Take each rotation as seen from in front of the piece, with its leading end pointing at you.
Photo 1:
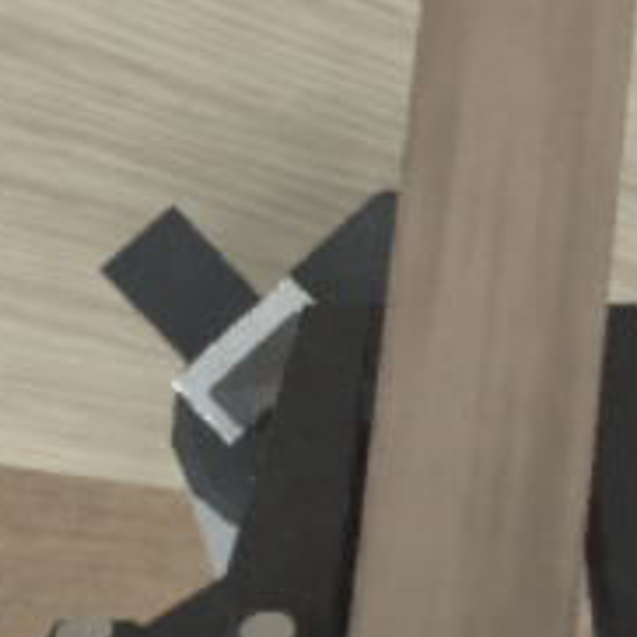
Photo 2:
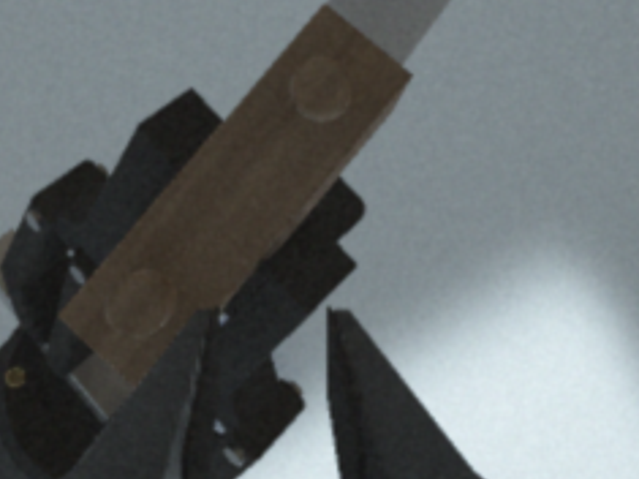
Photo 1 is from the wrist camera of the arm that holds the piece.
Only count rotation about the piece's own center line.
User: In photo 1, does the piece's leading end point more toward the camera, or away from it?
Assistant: away
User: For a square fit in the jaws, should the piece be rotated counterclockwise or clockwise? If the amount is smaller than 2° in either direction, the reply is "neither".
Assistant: clockwise
